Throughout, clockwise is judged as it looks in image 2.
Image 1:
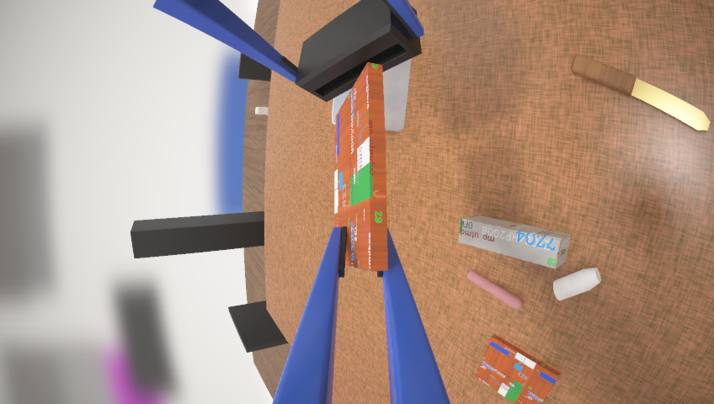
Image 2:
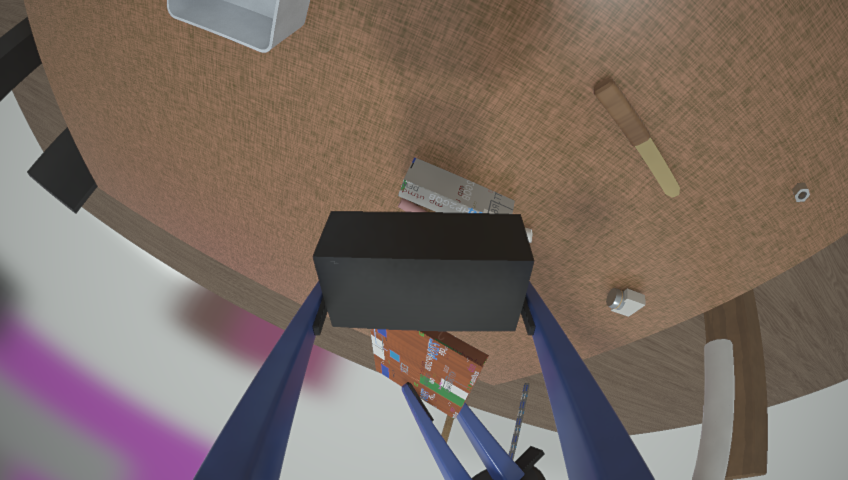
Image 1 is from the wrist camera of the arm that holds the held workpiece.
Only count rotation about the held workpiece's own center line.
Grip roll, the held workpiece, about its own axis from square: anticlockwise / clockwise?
Anticlockwise

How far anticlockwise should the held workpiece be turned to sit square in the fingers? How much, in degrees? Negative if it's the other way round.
-17
